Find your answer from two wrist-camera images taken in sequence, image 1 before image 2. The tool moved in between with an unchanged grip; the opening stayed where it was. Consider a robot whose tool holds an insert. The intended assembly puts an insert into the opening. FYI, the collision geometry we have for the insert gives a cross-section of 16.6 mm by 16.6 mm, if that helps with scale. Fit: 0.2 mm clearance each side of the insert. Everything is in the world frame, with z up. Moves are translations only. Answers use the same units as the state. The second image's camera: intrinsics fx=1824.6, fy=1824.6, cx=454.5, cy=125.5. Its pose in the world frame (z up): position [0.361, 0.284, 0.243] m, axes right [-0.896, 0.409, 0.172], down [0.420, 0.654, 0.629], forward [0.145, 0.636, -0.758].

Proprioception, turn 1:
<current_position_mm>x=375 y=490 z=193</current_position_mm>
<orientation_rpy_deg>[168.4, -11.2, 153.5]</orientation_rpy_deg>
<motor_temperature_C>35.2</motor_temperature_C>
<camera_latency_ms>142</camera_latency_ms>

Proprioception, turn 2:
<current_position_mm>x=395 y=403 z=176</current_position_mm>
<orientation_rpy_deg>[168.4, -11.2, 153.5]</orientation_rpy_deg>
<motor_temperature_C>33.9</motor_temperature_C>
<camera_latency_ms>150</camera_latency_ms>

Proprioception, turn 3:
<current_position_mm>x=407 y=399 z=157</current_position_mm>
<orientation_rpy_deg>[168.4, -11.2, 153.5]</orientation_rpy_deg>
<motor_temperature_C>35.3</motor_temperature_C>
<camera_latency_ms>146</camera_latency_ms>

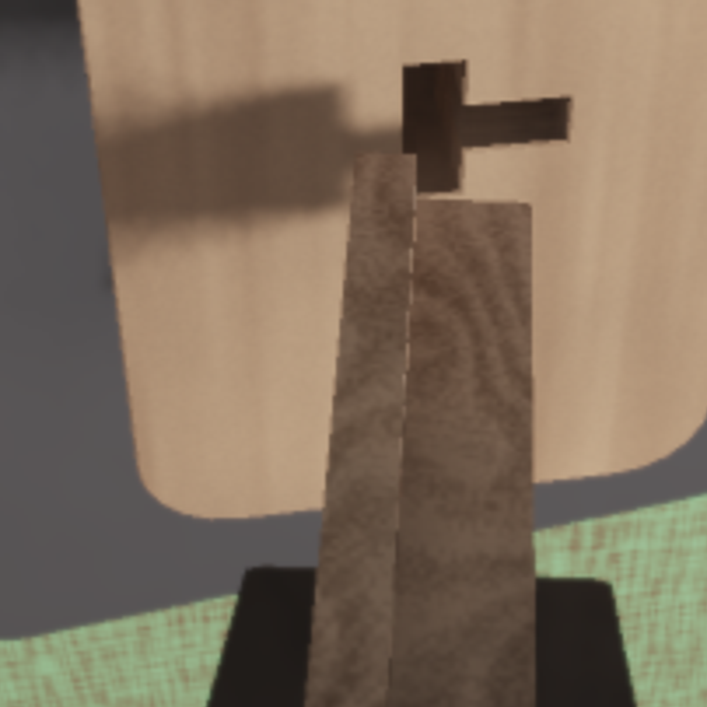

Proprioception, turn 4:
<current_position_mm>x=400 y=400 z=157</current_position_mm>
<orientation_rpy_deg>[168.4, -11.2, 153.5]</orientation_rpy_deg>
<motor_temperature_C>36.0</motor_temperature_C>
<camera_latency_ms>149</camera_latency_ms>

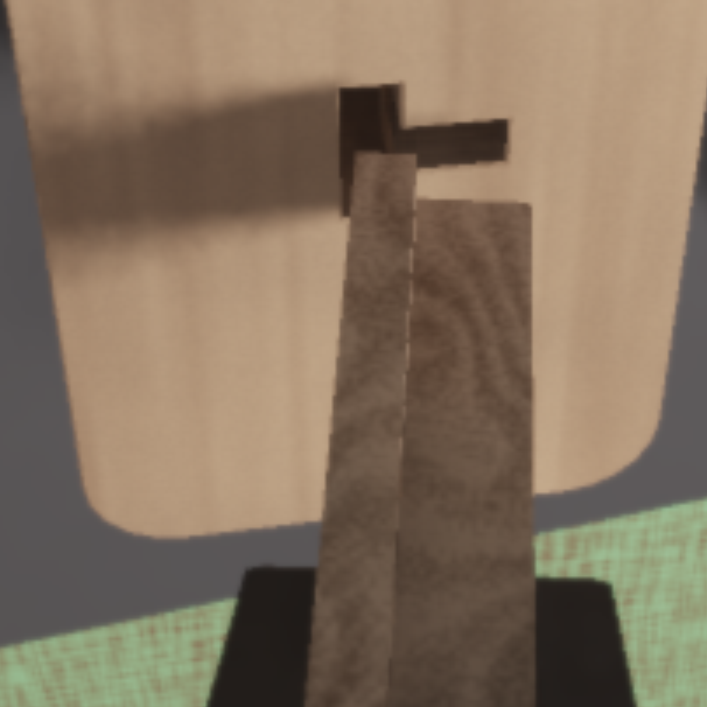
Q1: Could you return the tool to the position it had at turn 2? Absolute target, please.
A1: x=395 y=403 z=176

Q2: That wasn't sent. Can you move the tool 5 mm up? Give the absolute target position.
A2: x=400 y=400 z=162
